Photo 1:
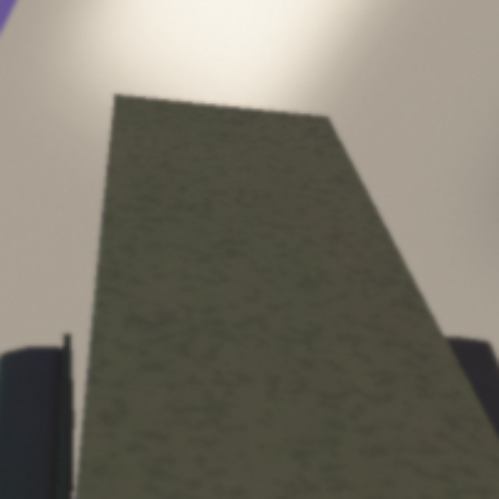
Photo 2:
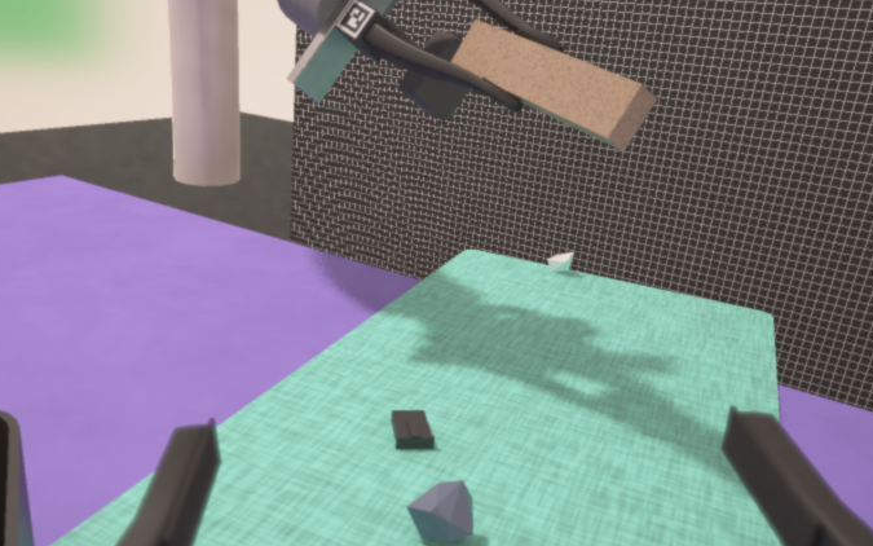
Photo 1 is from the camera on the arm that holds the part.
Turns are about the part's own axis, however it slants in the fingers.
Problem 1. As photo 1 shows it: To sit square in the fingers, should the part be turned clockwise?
no
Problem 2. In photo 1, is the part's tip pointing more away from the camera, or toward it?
away
